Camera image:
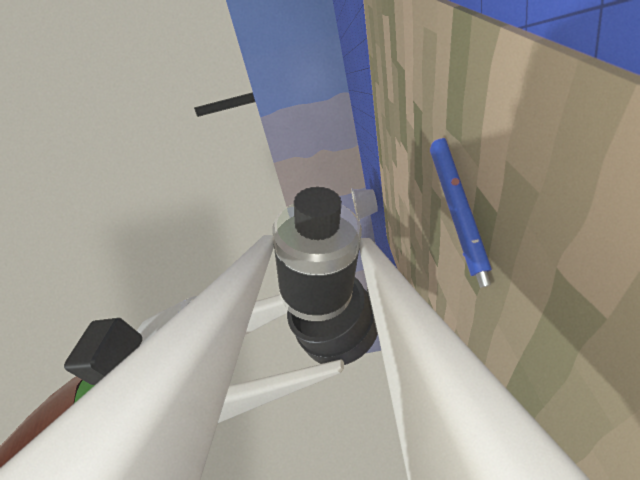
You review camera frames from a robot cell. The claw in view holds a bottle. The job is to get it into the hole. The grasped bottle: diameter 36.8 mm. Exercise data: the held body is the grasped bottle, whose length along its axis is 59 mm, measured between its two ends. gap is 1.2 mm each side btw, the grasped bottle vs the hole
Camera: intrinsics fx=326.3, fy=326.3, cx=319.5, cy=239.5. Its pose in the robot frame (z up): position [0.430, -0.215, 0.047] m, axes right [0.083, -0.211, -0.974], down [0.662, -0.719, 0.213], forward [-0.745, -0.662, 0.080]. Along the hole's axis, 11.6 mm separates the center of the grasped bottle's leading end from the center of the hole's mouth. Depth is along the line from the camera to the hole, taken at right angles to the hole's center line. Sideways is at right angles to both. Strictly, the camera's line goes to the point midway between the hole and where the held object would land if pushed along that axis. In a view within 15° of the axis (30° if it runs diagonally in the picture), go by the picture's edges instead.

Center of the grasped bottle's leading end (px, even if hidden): (315, 291)
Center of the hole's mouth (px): (324, 303)
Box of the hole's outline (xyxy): [291, 274, 359, 337]
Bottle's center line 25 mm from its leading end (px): (316, 259)
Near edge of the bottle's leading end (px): (329, 316)
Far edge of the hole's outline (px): (310, 281)
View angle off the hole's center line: 40°
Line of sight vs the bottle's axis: 35°
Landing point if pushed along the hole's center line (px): (324, 303)

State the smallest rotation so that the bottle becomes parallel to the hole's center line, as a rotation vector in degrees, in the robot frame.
[23, -1, 5]

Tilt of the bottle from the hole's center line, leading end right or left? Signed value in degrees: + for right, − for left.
-19

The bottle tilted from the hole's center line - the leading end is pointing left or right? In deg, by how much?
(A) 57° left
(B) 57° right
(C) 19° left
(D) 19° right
C

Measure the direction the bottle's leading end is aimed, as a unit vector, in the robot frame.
[-0.08, -0.97, 0.22]

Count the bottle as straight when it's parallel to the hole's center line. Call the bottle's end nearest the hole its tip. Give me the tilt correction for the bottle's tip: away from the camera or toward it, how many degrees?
Toward the camera, 14°

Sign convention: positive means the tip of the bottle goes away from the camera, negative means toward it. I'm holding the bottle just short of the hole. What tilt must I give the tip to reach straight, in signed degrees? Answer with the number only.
-14

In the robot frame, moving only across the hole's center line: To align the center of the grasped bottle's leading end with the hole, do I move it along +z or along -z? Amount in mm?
0.2 mm -z
